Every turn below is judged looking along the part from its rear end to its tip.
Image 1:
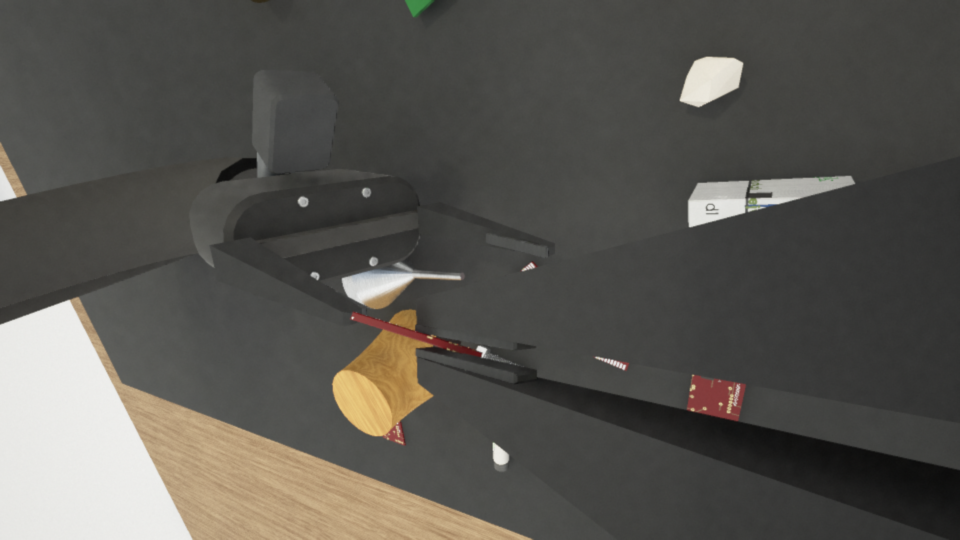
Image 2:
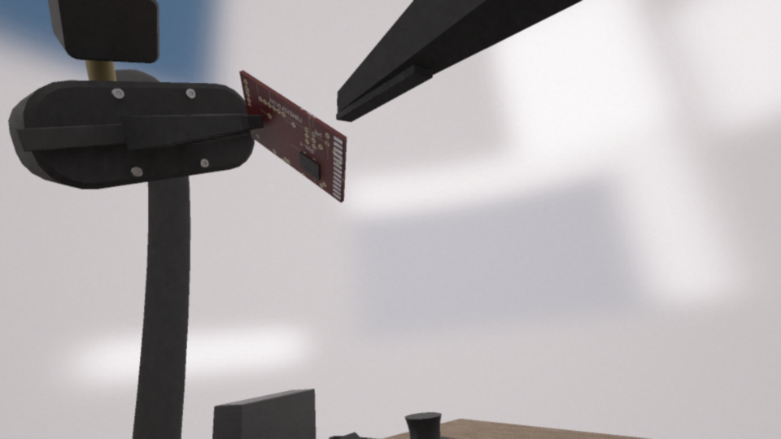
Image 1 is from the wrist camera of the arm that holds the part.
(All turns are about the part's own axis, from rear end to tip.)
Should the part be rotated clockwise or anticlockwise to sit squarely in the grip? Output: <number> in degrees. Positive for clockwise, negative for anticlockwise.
-18

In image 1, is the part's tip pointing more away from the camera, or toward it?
Away

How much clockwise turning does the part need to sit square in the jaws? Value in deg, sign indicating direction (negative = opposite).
-18
